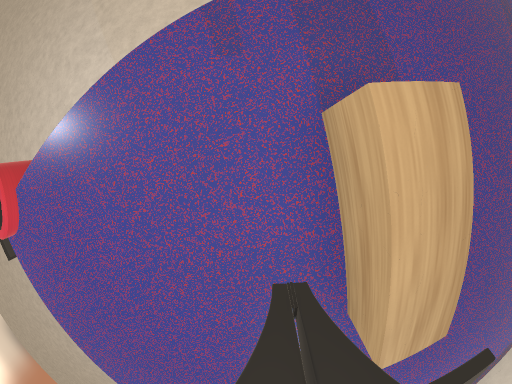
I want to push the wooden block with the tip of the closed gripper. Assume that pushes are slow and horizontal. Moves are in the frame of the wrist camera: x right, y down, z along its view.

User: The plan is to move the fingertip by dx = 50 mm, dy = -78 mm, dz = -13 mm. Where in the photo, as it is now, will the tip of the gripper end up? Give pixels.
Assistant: [405, 106]

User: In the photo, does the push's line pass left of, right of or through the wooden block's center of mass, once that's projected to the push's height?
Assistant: Left of it

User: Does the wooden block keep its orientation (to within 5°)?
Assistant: No.

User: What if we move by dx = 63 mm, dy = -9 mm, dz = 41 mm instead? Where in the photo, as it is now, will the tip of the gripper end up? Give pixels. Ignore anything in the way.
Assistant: [373, 240]
